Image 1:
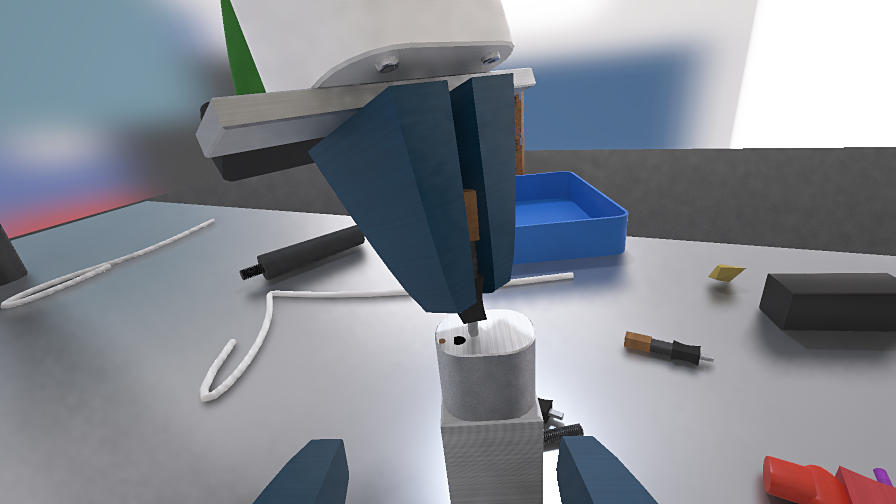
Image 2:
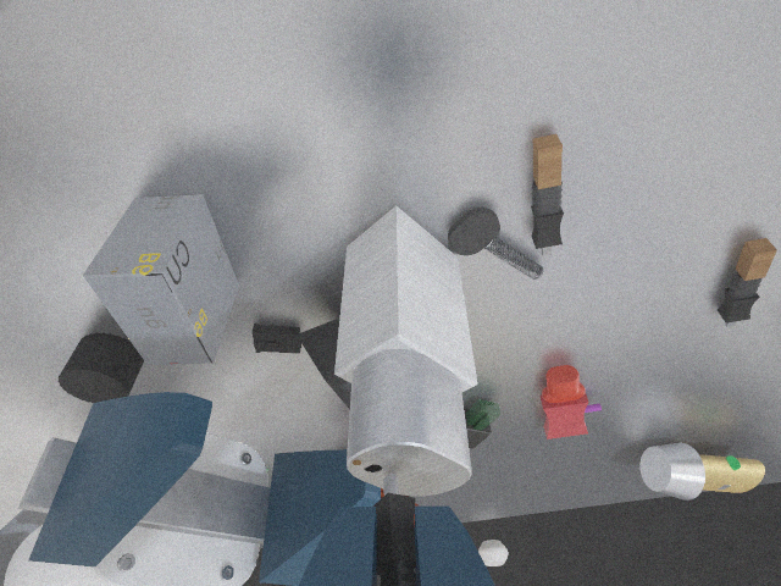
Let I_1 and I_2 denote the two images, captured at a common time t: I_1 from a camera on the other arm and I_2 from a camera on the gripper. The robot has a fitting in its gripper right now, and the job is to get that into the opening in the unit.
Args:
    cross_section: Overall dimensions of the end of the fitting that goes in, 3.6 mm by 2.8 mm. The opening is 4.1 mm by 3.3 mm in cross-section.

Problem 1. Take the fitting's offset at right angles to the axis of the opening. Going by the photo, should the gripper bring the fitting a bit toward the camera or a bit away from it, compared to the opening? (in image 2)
A bit toward the camera, 2.2 mm.
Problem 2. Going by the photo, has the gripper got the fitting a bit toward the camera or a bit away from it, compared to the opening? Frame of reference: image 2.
A bit away from the camera, 2.2 mm.
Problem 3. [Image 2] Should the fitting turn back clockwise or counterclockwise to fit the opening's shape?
clockwise
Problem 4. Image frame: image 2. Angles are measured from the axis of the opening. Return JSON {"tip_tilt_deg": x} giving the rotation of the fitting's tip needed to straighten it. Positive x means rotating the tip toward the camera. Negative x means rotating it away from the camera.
{"tip_tilt_deg": 5}
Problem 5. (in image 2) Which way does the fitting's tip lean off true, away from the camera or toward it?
Away
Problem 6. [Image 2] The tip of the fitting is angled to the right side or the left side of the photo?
It is angled to the left side.
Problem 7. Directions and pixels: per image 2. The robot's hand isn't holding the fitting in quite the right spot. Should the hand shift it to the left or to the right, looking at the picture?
It should shift it to the left.
